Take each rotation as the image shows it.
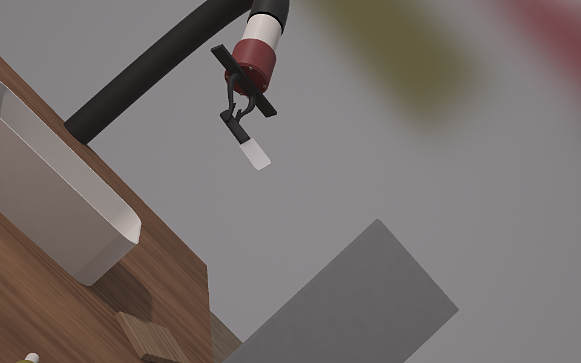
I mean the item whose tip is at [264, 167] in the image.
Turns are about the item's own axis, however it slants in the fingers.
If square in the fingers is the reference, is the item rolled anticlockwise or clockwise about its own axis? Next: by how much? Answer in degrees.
12° clockwise
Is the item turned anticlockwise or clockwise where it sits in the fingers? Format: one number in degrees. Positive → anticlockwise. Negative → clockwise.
-12
